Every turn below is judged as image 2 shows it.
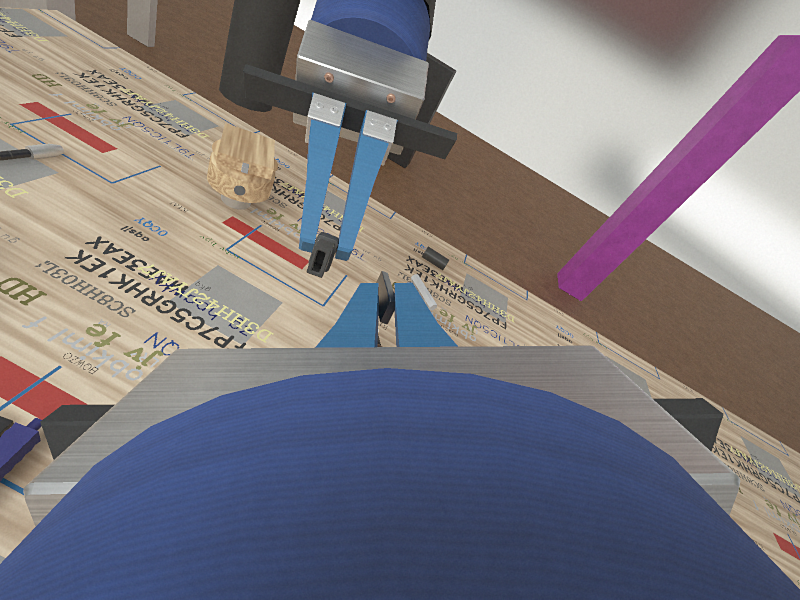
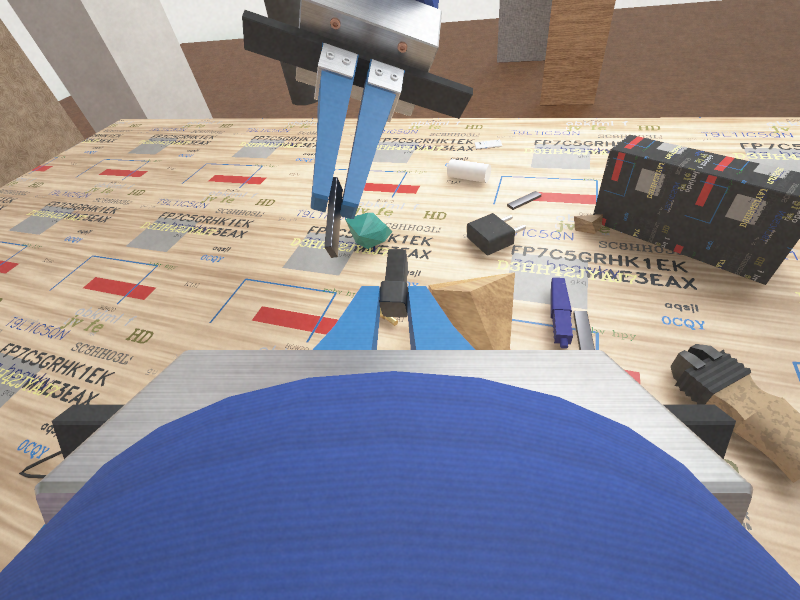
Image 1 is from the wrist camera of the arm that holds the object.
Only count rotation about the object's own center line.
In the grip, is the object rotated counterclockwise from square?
Yes

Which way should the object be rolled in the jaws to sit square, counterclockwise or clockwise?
Clockwise
